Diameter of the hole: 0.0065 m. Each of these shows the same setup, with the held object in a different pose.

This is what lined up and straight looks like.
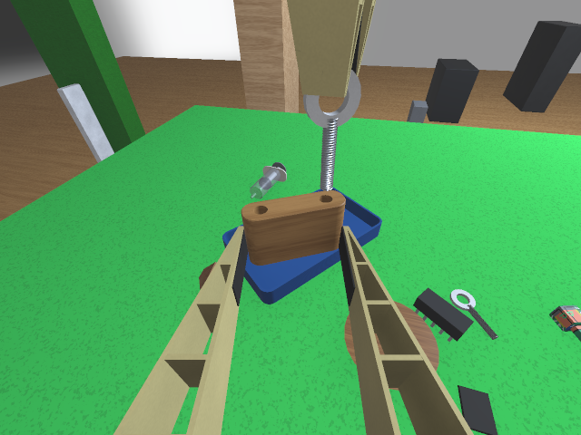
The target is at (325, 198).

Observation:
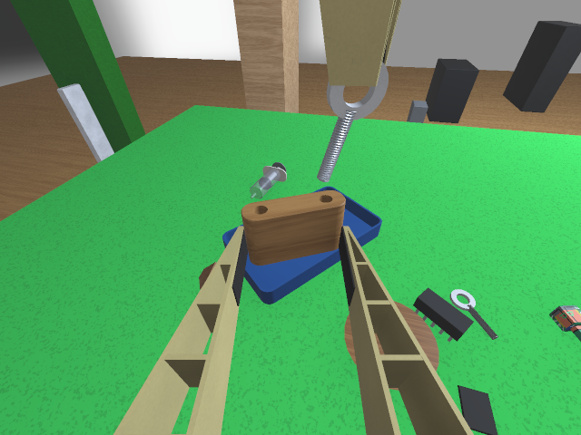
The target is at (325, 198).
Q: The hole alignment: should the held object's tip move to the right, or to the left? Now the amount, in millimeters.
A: Right, 2 mm

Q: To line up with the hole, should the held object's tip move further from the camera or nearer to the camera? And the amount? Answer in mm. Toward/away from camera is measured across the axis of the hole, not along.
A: 0 mm
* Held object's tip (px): (322, 178)
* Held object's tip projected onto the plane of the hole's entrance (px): (321, 199)

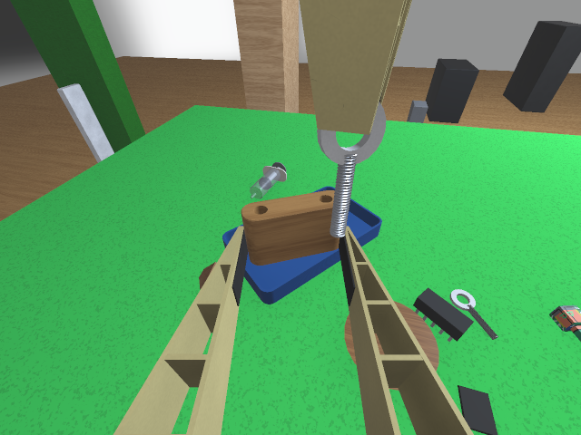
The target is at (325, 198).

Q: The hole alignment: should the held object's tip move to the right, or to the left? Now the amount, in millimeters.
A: Left, 6 mm

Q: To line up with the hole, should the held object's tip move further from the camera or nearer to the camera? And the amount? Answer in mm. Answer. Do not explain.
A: Further, 27 mm
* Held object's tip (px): (337, 233)
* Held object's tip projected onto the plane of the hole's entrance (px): (336, 237)
